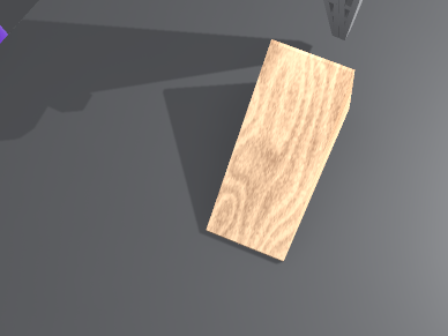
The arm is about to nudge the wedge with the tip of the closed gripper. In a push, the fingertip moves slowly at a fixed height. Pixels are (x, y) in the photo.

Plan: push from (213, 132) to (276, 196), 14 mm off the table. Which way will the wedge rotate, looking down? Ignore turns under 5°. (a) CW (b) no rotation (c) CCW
c
